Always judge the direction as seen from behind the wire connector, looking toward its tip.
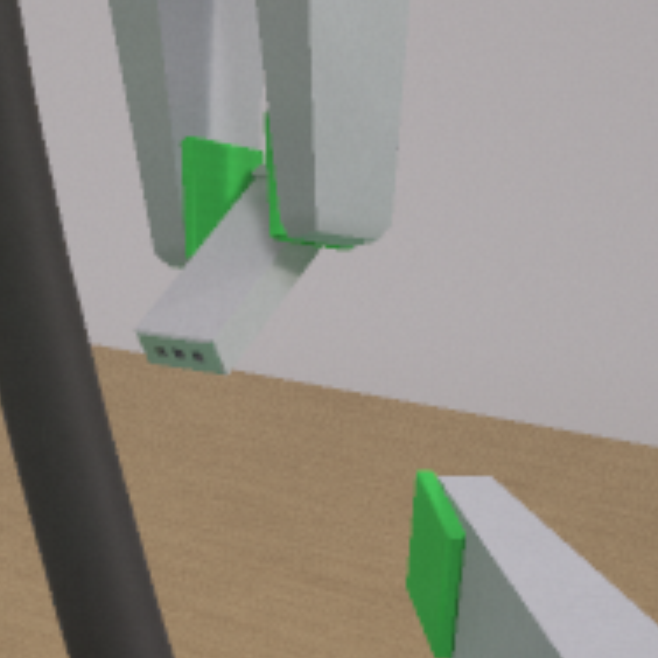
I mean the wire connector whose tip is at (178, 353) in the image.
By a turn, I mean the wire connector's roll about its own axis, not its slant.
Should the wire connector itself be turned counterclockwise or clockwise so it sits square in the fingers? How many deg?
17° clockwise
